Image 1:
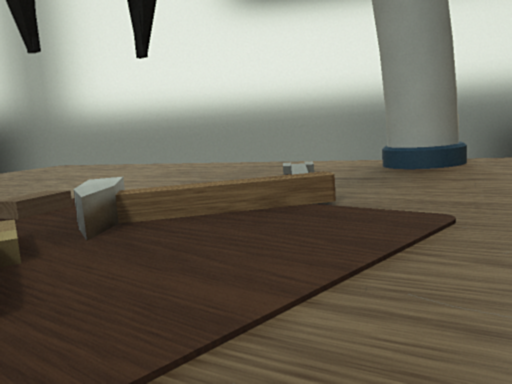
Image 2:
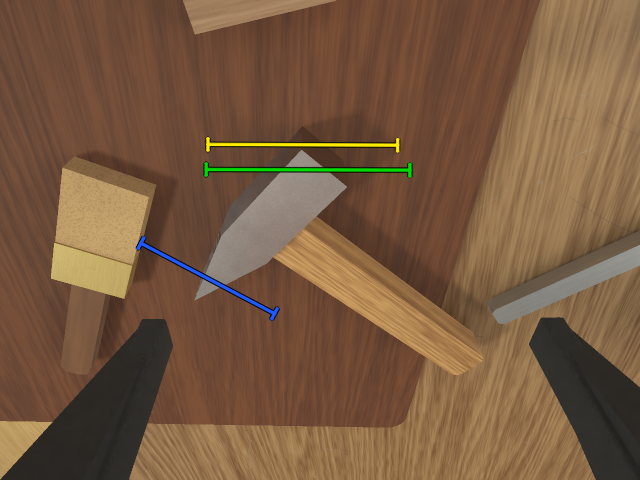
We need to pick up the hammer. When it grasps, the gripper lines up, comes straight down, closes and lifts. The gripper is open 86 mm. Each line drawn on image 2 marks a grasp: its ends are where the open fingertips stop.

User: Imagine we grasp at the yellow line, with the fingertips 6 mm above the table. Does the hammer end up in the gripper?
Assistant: No.
